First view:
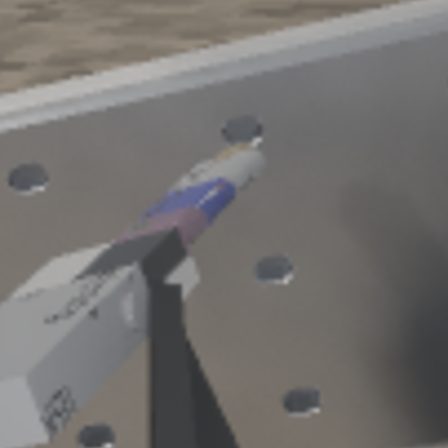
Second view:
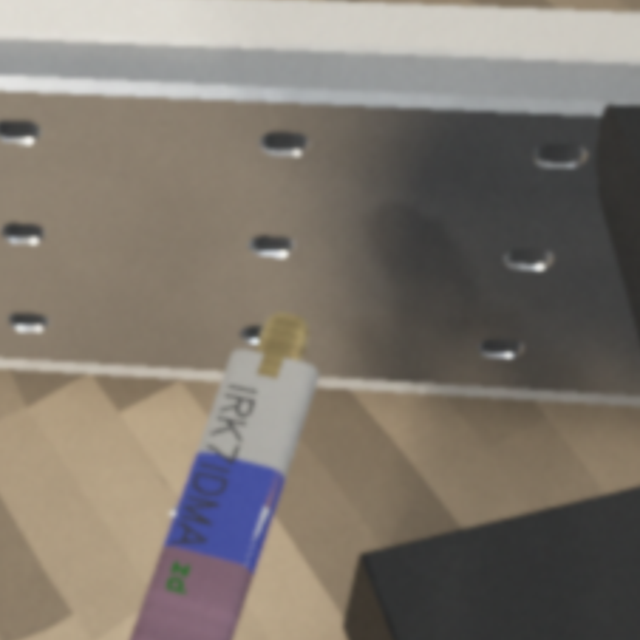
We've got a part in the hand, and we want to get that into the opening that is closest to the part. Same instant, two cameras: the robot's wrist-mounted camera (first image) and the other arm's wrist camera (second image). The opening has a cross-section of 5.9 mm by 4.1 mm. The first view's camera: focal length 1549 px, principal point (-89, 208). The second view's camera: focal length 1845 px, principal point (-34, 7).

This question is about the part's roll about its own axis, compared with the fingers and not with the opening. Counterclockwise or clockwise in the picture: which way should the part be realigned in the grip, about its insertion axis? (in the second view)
clockwise

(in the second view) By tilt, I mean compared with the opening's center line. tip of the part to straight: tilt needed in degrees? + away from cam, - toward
-5°

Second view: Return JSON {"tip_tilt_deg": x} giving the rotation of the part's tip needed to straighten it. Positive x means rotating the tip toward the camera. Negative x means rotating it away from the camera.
{"tip_tilt_deg": 5}

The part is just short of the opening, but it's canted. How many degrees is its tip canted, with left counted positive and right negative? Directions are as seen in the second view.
-16°

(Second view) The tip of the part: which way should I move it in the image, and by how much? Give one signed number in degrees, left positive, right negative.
16°

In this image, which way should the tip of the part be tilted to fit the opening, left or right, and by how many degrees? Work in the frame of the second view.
Left, 16 degrees

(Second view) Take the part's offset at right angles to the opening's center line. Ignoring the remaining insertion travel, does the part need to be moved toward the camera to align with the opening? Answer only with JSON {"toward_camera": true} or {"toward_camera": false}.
{"toward_camera": false}
